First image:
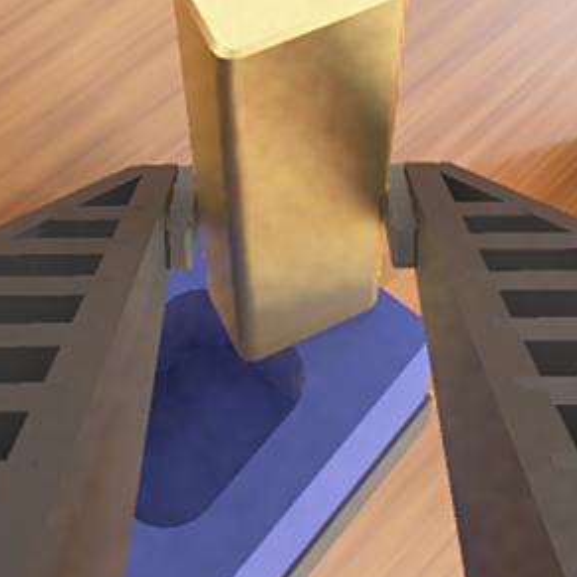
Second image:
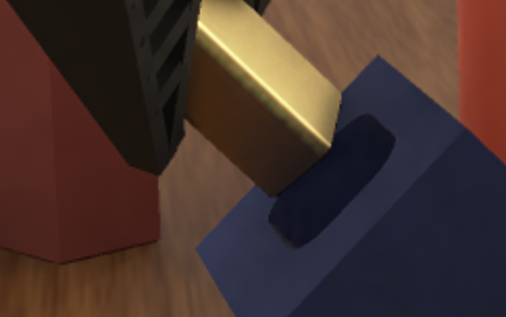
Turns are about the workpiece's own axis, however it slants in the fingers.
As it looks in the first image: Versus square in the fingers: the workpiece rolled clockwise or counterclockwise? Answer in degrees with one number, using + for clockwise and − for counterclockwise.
-25.4
